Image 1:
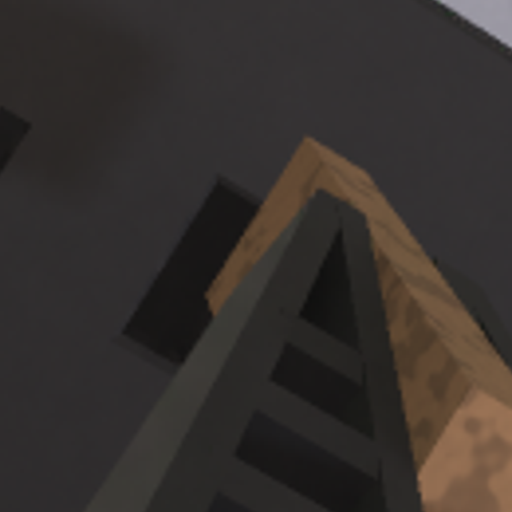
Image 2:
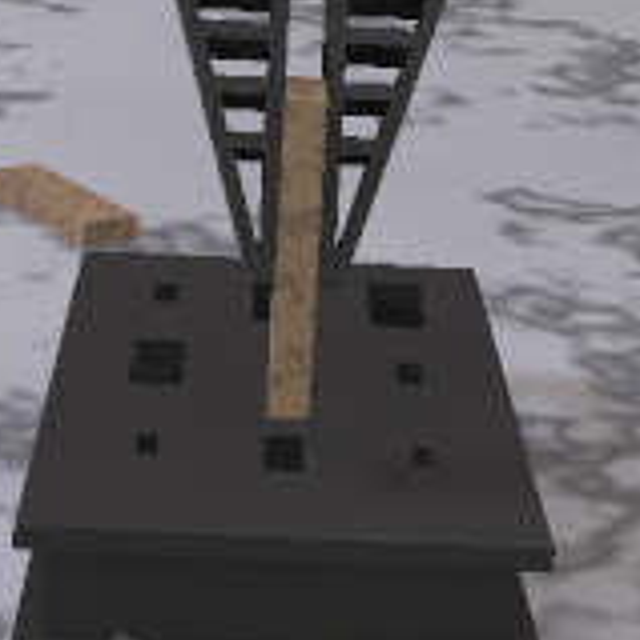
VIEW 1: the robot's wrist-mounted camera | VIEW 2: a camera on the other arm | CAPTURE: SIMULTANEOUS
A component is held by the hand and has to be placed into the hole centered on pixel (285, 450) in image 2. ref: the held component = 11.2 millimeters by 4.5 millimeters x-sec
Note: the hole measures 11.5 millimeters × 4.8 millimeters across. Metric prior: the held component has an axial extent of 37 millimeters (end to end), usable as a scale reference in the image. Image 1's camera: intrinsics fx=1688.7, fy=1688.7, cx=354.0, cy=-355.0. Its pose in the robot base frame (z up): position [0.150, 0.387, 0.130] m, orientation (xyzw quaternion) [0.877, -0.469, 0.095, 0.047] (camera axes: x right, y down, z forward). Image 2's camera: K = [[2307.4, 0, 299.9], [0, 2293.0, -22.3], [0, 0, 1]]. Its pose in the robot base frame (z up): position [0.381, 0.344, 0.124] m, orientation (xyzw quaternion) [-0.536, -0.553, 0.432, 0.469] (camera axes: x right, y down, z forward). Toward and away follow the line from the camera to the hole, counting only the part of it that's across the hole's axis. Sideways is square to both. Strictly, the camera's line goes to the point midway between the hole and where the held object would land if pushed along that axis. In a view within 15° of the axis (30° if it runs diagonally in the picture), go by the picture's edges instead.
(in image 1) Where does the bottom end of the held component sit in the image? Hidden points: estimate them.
x=286, y=232
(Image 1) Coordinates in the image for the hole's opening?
x=200, y=277
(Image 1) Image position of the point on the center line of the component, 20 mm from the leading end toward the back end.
x=355, y=365
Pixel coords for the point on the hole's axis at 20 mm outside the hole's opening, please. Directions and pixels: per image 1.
x=244, y=408
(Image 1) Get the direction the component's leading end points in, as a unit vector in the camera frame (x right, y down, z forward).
[-0.21, 0.01, 0.98]
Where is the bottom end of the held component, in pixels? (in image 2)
x=287, y=399
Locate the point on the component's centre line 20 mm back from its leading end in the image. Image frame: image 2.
x=297, y=232
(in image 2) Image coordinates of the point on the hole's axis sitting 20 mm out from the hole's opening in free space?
x=295, y=289
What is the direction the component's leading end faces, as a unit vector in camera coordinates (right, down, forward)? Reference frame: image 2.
[-0.06, 0.98, 0.19]
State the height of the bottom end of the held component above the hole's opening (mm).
9
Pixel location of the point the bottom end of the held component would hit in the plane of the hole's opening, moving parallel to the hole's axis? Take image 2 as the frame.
x=283, y=473
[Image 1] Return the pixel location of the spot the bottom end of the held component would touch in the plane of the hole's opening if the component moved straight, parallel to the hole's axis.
x=263, y=187
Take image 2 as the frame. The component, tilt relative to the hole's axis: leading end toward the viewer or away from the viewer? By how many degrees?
0°
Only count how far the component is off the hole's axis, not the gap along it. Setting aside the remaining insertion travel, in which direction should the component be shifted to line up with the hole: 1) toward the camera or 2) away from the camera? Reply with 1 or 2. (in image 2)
2
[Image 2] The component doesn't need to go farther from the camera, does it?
Yes, it does.
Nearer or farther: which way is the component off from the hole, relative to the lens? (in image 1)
Nearer
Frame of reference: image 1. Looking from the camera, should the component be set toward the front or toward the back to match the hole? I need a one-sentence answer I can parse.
It should be set toward the back.
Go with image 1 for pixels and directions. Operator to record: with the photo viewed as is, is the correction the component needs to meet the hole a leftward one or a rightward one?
Leftward
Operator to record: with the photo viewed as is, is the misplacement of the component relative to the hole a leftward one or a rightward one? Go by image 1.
Rightward
